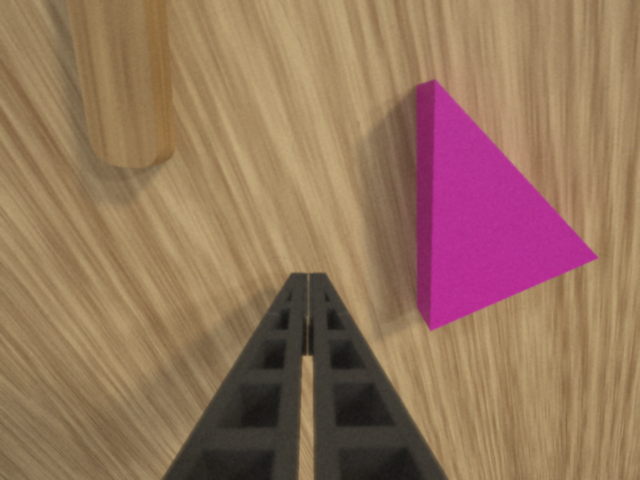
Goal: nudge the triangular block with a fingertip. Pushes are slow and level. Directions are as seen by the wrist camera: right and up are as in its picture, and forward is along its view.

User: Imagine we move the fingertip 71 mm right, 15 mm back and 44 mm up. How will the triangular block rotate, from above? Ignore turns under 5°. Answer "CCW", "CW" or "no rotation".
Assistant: CW

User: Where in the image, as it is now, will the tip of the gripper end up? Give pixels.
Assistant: (542, 152)

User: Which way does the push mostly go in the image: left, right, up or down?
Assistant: right

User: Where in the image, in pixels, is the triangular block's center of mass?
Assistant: (478, 229)

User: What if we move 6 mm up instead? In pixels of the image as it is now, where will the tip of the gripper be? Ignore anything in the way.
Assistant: (308, 271)

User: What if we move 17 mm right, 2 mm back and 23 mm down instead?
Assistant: (356, 357)
